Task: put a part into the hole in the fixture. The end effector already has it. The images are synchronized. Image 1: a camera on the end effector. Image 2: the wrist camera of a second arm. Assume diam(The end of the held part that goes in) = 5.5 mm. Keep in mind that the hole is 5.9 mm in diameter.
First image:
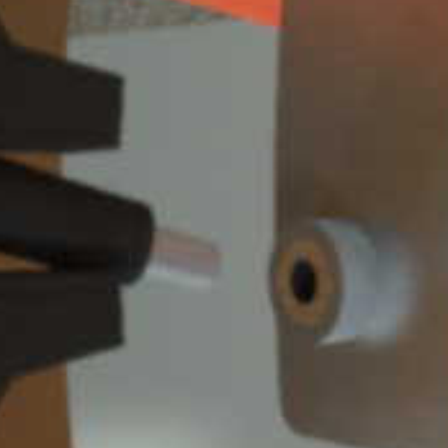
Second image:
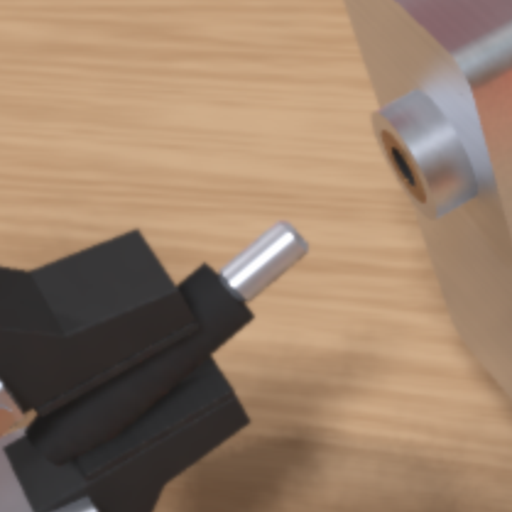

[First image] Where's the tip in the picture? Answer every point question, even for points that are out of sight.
[212, 265]

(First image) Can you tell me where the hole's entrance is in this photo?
[304, 282]

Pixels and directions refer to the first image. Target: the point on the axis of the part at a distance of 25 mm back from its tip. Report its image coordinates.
[24, 212]

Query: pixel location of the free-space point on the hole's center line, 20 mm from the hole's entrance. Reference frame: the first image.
[173, 290]

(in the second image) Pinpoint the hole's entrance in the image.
[403, 166]

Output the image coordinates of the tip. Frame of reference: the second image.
[298, 232]

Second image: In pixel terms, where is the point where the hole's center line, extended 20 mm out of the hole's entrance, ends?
[263, 243]

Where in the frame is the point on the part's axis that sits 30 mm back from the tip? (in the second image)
[107, 393]

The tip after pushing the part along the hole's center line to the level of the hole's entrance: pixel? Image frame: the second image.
[403, 175]

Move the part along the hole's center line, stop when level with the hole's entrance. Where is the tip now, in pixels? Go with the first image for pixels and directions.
[310, 261]

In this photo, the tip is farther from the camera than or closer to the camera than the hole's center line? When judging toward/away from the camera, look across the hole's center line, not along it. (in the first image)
Closer

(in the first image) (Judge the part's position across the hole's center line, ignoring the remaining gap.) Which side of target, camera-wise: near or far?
Near.

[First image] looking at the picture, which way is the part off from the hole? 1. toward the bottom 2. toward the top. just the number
2

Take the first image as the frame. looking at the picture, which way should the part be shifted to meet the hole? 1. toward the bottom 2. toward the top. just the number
1

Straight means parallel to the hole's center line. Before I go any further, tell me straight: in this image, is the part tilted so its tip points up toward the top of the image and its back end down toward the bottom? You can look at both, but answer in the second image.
Yes
